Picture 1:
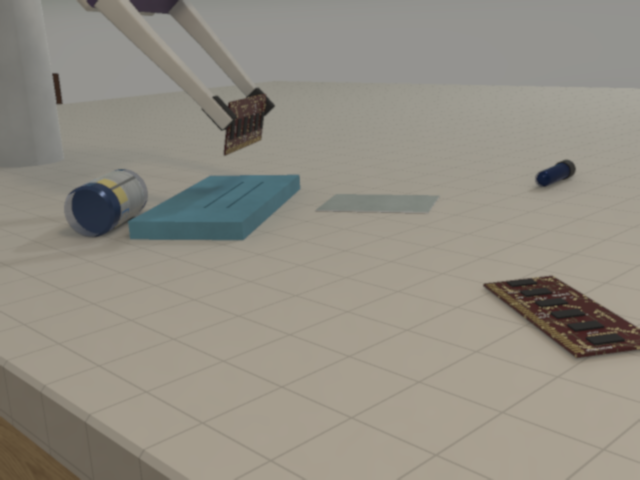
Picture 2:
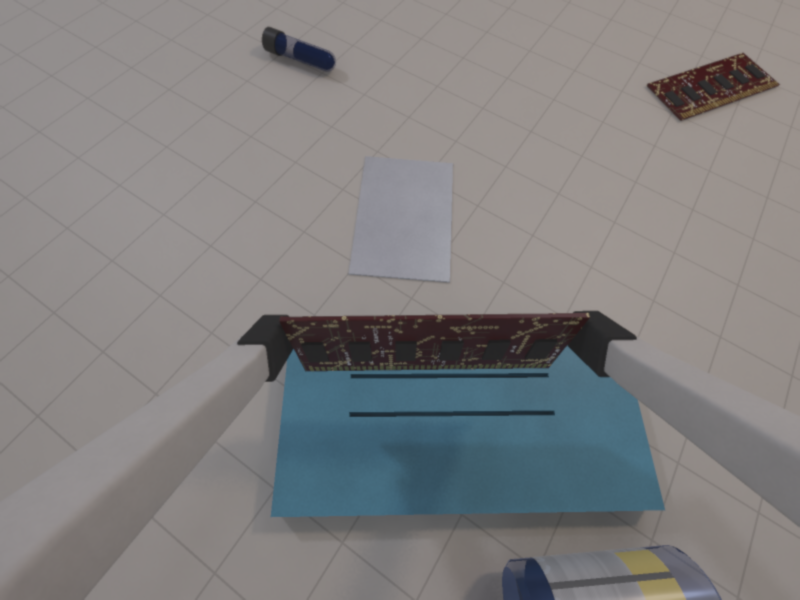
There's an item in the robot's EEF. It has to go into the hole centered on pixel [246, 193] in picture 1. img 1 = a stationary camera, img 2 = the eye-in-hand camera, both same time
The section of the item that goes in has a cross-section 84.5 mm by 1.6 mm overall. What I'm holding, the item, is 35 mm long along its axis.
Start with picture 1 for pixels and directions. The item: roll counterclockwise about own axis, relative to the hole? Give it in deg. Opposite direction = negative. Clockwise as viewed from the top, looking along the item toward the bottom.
0

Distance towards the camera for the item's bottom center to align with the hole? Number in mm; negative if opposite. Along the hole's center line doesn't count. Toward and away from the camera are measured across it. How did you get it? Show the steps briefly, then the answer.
Picture 1: bottom at [243, 147], hole at [246, 193]
Picture 2: bottom at [427, 367], hole at [450, 375]
Let g be the gap along the axis, d the offset away from picture 1's camera, and s the offset to the right in picture 1
s ≈ 0.5 mm
In picture 1 it looks 32.6 mm out along the axis: 0.98 g + 0.2 d = 32.6
In picture 2 it looks -2.6 mm out along the axis: 0.26 g - 0.8 d + 0.54 s = -2.6
Solving: g = 30.5 mm, d = 13.5 mm
Answer: +13.5

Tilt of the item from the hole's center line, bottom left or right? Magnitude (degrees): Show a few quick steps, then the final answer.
Bottom at [243, 147]
30 mm back along its center line: [248, 104]
If it were straight, that would be at [240, 104]
The difference has a component of 7.6 px right
At about 1.45 px/mm, that's 7.6 / 1.45 = 5.2 mm
Its top leans asin(5.2 / 30) = 10° that way, so its bottom points left
Answer: 10° left

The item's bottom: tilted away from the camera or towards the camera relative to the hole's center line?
away

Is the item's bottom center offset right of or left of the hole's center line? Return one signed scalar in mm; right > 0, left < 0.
+0.5
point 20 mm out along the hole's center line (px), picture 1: [244, 165]
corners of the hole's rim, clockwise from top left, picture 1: [226, 207], [261, 182], [263, 182], [229, 207]
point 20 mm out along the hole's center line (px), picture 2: [458, 364]
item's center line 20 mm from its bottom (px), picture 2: [431, 341]
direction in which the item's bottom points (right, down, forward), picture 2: [0.00, 0.55, 0.84]
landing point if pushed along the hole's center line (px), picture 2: [420, 384]
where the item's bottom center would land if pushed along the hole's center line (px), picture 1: [246, 190]
